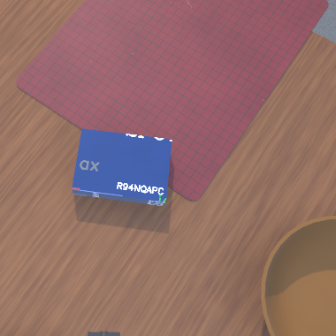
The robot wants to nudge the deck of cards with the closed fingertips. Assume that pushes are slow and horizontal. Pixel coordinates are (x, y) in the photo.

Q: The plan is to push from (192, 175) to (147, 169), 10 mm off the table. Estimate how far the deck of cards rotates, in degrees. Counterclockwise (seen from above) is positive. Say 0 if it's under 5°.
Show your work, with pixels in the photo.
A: In the photo, it goes mostly left.
The center of mass is at (122, 167).
The push's line passes through the center of mass.
Pushing left, through the center of mass, slides it with almost no turn.
Answer: 0
